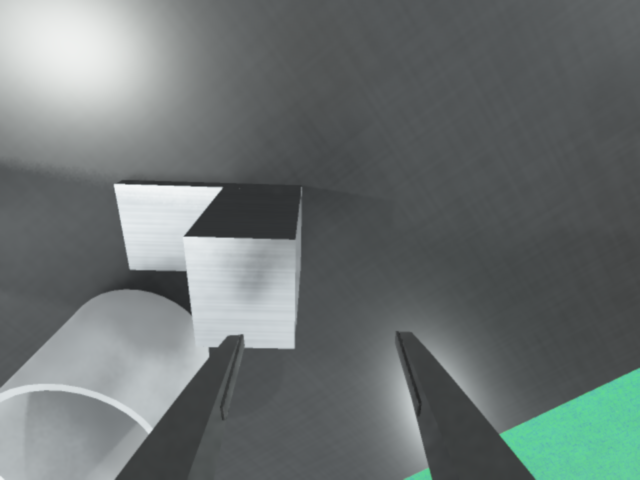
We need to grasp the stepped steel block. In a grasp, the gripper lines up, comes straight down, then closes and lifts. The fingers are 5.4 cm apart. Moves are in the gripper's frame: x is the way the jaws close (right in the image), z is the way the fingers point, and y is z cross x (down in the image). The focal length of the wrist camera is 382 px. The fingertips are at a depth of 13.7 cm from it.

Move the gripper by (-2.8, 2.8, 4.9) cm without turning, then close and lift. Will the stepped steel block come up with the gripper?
No
